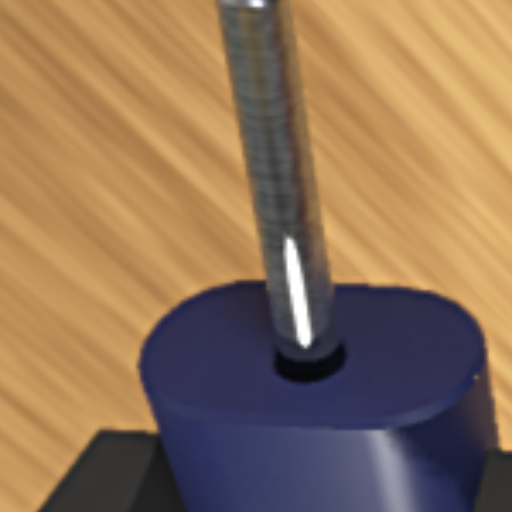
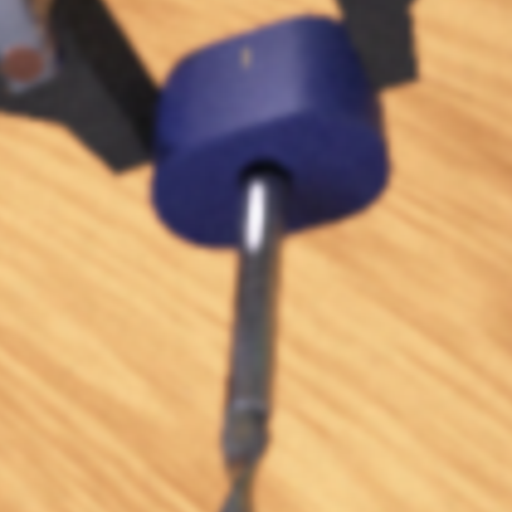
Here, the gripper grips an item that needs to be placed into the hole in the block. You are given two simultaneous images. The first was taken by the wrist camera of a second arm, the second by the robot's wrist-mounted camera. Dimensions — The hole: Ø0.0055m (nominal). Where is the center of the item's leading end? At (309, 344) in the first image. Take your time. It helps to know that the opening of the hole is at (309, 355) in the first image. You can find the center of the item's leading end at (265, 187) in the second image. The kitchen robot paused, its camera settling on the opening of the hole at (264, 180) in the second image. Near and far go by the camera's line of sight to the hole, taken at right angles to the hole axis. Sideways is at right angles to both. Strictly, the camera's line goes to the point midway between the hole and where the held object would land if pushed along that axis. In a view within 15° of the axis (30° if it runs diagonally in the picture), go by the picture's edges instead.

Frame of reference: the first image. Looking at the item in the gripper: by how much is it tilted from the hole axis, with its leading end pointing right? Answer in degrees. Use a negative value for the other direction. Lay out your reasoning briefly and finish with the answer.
Leading end at (309, 344)
20 mm back along its center line: (274, 132)
If it were straight, that would be at (257, 134)
The difference has a component of 17.5 px right
At about 15.1 px/mm, that's 17.5 / 15.1 = 1.2 mm
Its tail end leans asin(1.2 / 20) = 3° that way, so its leading end points left
Final answer: -3
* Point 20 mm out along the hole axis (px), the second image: (263, 308)
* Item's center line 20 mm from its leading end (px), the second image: (255, 322)
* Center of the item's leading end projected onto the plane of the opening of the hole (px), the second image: (265, 182)
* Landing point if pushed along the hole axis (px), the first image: (311, 352)
